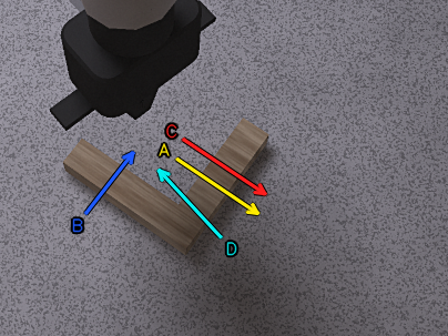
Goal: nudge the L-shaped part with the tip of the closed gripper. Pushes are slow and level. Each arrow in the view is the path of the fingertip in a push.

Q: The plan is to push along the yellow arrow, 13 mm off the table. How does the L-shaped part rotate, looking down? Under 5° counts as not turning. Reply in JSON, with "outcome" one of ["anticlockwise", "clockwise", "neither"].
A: {"outcome": "clockwise"}
